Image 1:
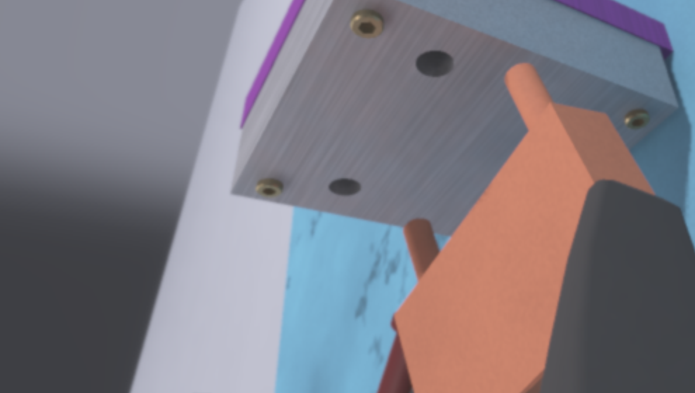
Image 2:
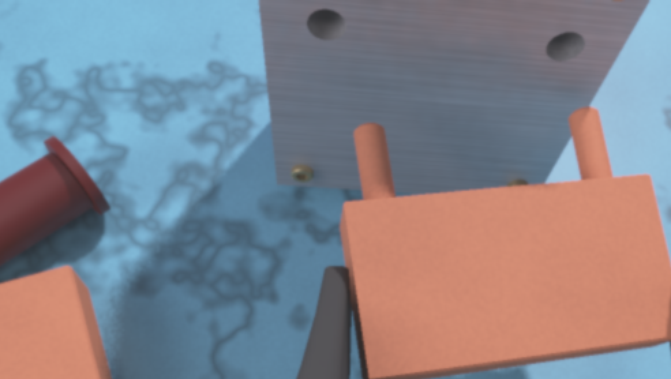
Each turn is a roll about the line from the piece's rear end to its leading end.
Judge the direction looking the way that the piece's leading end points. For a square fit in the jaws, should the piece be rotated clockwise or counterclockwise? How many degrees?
8° counterclockwise
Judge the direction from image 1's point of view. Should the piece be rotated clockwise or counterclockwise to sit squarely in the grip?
counterclockwise
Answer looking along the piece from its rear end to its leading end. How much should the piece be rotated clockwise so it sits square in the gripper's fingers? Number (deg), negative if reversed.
-8
